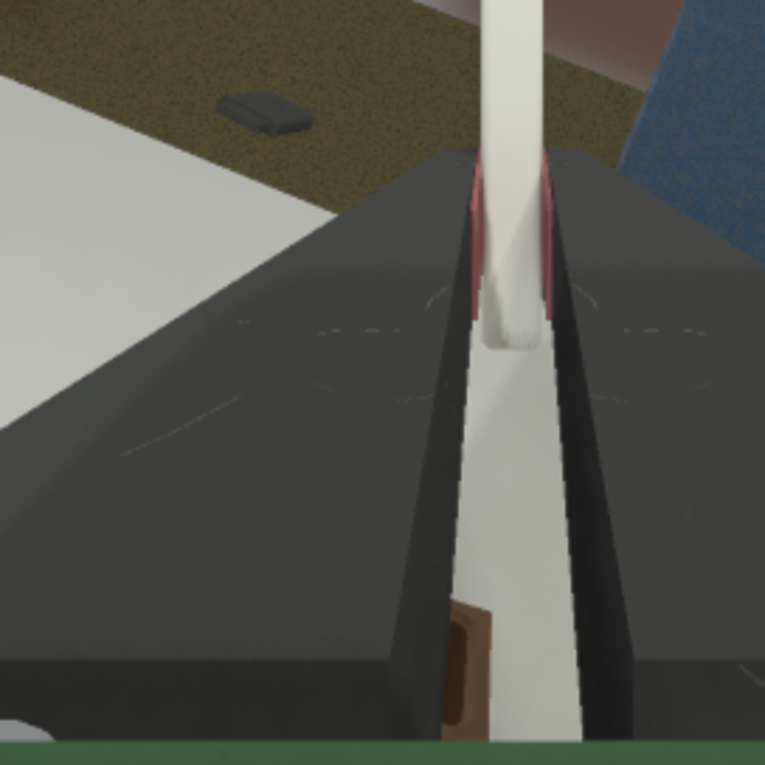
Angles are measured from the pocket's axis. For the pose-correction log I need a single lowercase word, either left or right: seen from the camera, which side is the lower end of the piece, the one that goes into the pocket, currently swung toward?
right
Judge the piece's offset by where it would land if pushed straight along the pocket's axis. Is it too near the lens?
No
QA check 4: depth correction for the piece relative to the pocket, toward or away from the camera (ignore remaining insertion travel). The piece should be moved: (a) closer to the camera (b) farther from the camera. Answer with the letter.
a
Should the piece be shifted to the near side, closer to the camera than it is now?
Yes
